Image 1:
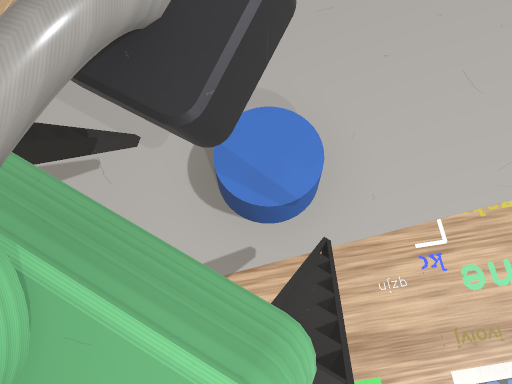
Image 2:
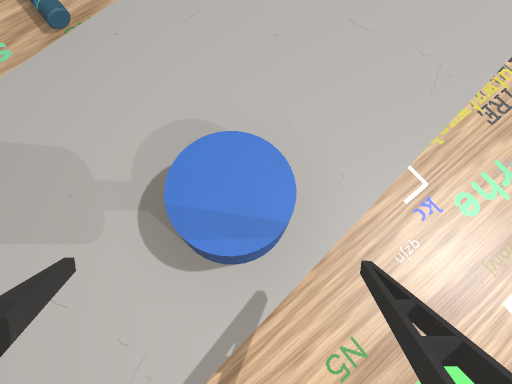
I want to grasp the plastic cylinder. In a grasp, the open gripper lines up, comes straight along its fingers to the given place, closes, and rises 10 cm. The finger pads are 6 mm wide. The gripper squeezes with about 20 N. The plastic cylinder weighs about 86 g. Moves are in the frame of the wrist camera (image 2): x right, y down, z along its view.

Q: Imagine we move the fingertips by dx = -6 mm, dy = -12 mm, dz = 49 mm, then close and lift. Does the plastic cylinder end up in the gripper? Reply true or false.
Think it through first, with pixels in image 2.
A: Open fingertips: [111, 222] and [322, 225]
Their height above the table: 15 mm
Way in: clear.
The fingers overlap it by 21 mm from their tips.
Width at the pads: 58 mm
Once gripped, the pads press on it about 25° from head-on.
Weight: about 86 g
Center of mass: [231, 199]
The pads can hold that.
Answer: true

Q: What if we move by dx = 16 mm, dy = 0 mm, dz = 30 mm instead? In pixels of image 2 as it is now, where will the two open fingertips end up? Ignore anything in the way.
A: [142, 251] and [376, 253]
